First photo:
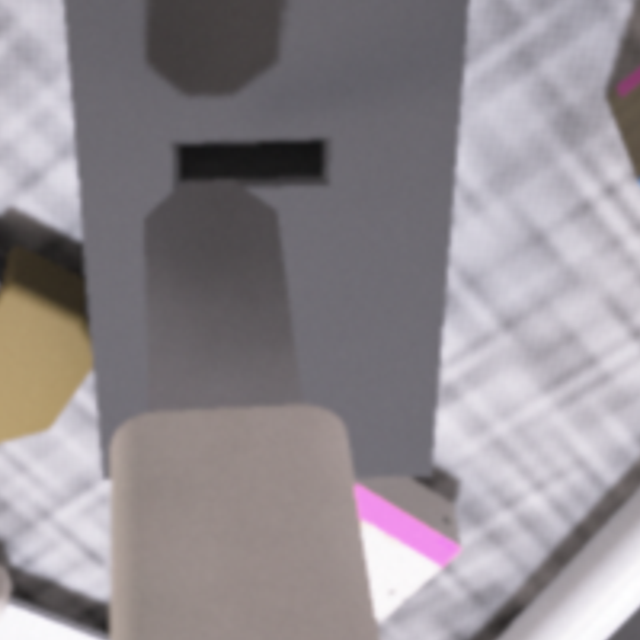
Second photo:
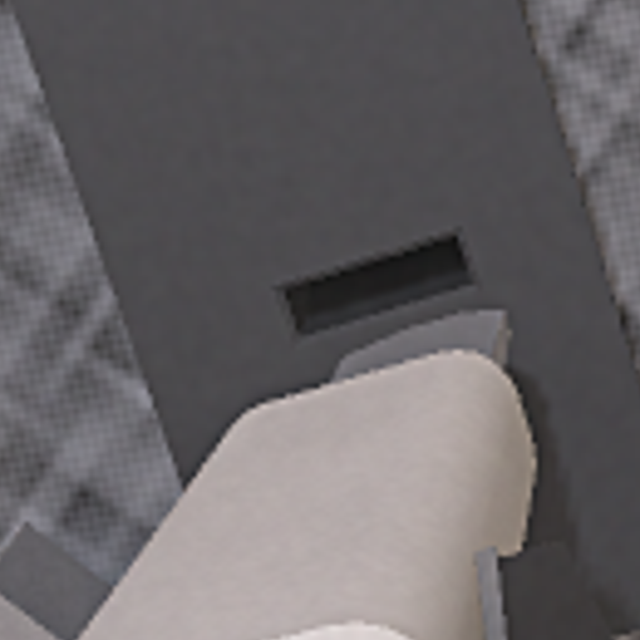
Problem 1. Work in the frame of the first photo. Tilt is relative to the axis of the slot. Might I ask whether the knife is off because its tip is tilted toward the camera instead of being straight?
Yes
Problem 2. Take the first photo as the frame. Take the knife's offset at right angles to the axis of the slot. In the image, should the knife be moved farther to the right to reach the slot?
Yes
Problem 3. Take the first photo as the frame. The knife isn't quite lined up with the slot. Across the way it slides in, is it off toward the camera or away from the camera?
toward
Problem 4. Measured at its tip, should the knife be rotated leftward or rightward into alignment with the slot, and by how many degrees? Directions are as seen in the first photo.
Rightward, 3°
